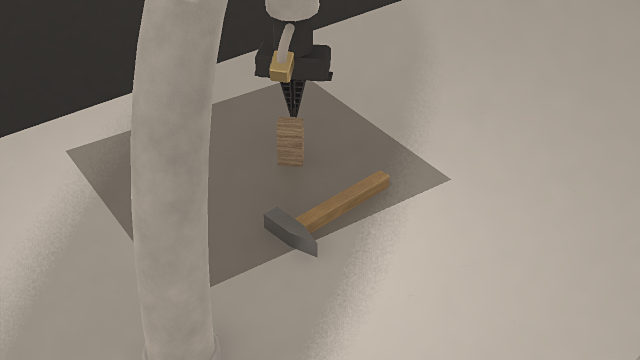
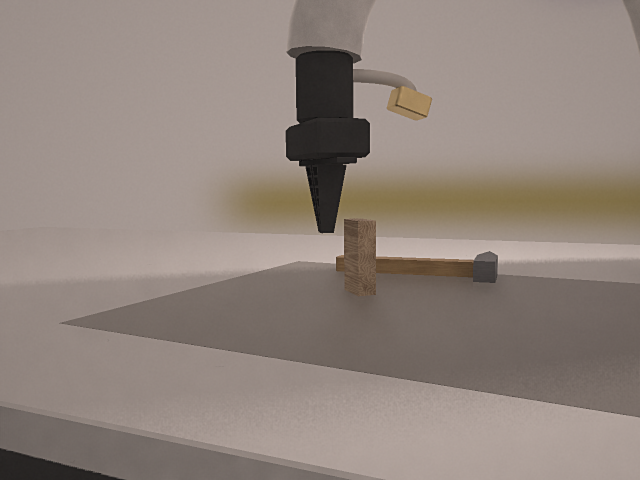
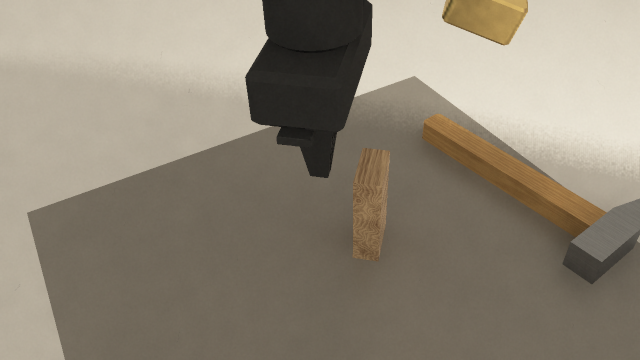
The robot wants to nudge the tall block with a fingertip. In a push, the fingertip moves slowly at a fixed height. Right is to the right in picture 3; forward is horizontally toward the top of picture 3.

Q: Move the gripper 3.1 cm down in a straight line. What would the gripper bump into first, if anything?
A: Nothing
